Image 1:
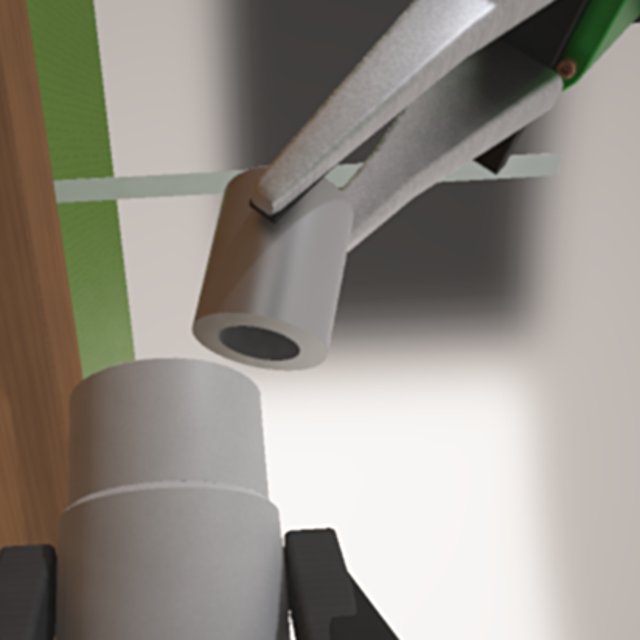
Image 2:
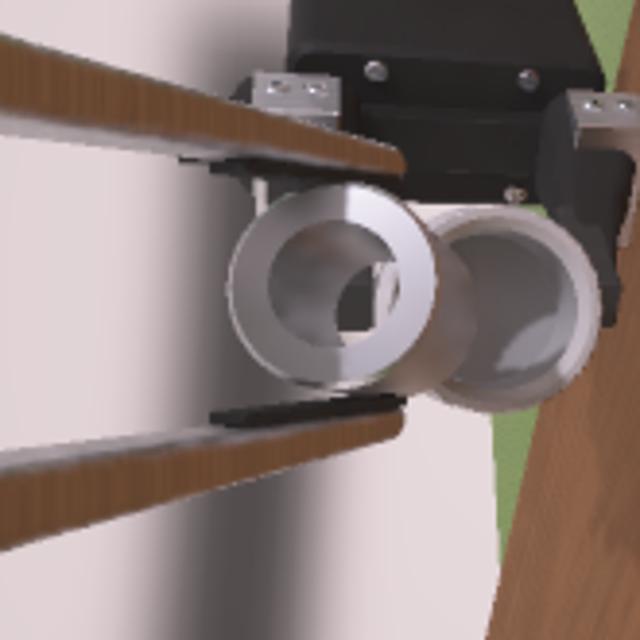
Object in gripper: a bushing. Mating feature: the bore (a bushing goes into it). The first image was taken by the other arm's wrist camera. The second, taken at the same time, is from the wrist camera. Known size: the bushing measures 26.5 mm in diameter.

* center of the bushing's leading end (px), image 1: (259, 344)
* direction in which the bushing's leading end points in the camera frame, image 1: [-0.20, 0.96, -0.21]
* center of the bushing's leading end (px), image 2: (390, 313)

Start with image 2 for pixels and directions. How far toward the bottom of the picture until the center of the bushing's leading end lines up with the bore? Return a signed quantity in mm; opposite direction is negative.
0

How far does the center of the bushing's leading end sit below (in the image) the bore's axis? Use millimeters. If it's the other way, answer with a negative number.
0
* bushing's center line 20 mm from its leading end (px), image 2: (355, 294)

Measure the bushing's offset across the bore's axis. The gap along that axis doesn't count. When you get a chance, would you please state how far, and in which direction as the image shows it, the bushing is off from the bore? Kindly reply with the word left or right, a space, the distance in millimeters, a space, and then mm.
left 18 mm

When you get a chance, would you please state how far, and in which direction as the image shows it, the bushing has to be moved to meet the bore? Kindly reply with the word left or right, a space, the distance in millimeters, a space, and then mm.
right 18 mm
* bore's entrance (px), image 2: (499, 309)
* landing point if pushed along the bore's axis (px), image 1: (263, 398)
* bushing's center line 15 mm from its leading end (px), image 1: (274, 274)

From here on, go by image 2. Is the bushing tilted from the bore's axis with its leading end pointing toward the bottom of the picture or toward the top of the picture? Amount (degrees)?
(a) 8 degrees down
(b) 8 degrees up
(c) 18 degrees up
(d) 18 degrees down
a

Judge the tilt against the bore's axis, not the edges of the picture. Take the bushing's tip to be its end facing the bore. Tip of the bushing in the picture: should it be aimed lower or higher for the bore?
higher
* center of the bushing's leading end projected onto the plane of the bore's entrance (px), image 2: (386, 312)
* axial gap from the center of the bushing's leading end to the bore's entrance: 12 mm
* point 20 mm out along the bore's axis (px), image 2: (518, 311)
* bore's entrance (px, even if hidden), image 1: (166, 402)
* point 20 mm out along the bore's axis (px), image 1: (163, 309)

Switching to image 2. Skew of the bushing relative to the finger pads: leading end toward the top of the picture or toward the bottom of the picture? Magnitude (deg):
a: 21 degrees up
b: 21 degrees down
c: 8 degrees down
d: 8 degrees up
c

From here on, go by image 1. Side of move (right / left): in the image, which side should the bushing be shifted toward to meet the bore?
Left
